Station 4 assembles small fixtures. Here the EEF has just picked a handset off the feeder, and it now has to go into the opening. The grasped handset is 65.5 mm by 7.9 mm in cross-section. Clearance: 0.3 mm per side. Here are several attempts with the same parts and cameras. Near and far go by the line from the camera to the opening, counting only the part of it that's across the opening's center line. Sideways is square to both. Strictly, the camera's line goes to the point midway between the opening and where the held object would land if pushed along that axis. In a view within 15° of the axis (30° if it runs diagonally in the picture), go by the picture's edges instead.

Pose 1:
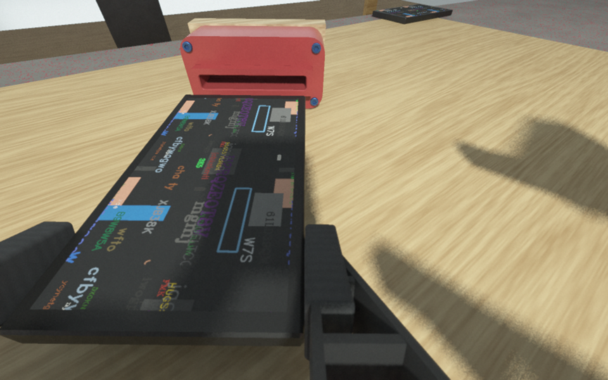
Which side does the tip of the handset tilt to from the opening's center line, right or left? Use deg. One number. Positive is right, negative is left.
0
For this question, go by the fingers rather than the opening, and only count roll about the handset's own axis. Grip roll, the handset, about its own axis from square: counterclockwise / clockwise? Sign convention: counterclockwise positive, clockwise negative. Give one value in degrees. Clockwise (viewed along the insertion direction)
0
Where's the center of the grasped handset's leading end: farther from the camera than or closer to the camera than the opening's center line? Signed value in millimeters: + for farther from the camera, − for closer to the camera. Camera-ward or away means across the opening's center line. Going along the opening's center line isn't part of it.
0.0
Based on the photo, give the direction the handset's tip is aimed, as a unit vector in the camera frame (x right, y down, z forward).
[0.01, -0.70, 0.71]

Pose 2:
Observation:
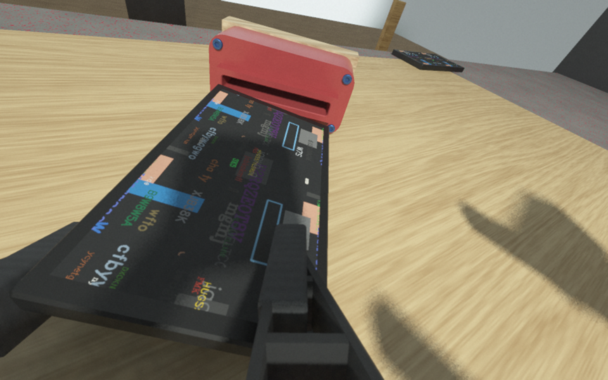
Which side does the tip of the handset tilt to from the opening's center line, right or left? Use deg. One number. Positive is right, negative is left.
-1
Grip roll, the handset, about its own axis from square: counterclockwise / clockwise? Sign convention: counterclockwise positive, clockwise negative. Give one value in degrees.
-20
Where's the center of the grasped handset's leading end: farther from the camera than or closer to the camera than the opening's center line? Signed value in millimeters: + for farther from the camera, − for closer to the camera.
1.7
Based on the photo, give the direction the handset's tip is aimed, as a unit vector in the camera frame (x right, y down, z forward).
[0.08, -0.65, 0.75]

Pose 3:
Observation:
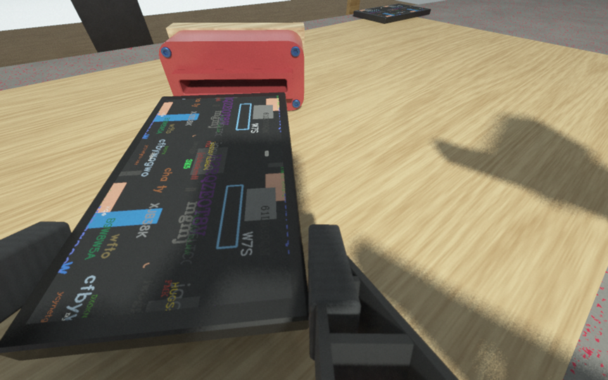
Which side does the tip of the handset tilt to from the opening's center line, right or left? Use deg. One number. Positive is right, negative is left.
-3
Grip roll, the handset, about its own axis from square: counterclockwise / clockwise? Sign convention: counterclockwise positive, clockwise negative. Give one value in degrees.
0
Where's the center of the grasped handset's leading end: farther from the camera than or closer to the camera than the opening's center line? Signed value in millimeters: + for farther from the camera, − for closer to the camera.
-2.5
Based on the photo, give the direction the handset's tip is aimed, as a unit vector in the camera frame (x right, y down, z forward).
[-0.10, -0.70, 0.70]

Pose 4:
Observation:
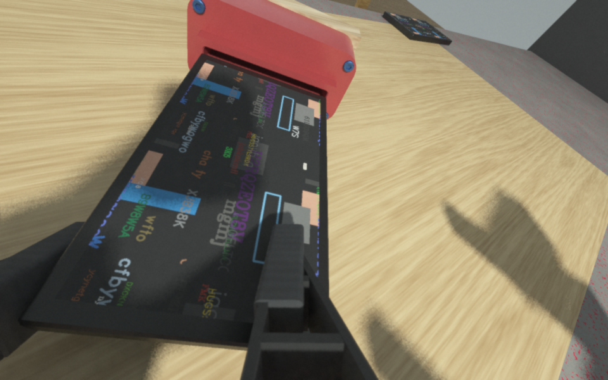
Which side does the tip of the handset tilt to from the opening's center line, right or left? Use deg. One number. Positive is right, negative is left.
0
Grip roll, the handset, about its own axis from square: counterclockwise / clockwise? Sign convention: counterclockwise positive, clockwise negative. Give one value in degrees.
-19
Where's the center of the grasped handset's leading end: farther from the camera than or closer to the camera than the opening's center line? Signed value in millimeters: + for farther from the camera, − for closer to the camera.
0.3
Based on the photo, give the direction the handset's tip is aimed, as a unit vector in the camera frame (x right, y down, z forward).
[0.05, -0.78, 0.63]

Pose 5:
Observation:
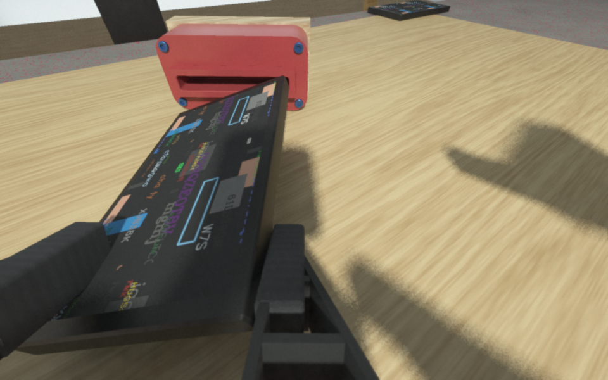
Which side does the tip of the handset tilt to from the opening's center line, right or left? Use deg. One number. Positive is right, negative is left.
0
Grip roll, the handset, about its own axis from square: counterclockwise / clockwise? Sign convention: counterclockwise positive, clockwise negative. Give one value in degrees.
20
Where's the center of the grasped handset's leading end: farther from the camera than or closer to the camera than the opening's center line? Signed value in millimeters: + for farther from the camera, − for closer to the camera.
0.1
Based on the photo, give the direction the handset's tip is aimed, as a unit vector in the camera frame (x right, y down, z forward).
[0.01, -0.70, 0.71]

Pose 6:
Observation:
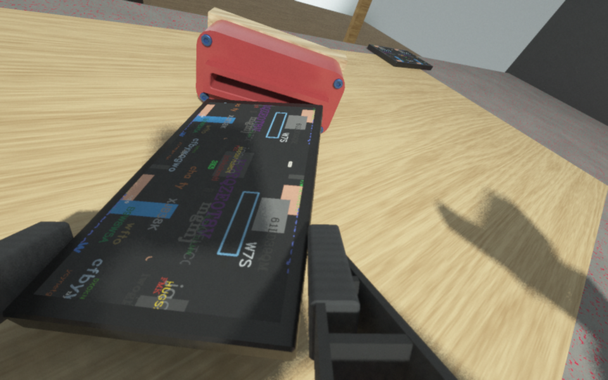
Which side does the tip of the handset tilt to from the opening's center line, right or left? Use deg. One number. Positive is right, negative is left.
6
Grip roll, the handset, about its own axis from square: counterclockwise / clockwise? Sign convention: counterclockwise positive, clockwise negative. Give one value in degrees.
0
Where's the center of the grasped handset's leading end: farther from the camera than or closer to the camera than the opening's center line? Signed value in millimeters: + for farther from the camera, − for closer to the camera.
0.0
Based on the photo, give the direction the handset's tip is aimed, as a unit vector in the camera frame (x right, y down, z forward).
[0.10, -0.67, 0.74]

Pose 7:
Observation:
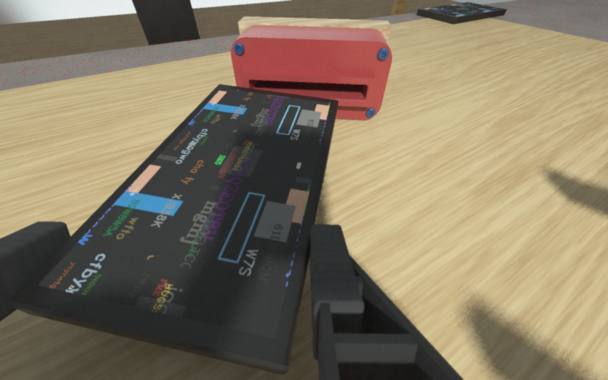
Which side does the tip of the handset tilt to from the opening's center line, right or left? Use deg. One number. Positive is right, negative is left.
5
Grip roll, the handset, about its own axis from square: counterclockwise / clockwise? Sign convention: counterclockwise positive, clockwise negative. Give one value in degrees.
-3
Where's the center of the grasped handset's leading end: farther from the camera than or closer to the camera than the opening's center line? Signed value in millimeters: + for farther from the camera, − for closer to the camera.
4.8
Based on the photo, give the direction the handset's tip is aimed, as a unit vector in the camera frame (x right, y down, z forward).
[0.18, -0.71, 0.68]

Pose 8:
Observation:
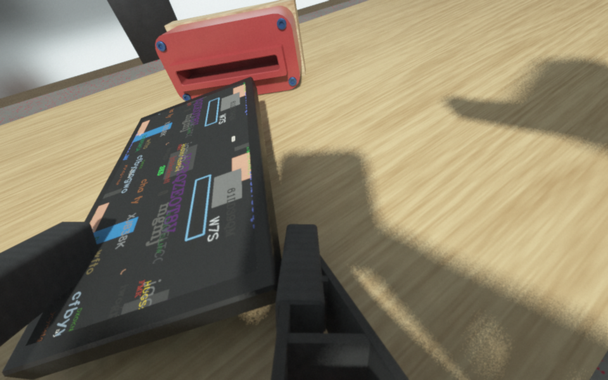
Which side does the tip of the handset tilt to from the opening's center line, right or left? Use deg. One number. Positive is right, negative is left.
-13
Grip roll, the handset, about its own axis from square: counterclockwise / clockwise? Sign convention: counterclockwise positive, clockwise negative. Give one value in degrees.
16
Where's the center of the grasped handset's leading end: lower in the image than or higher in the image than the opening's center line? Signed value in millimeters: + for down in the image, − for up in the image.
5.6
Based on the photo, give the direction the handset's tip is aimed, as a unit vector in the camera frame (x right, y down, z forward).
[-0.19, -0.68, 0.70]
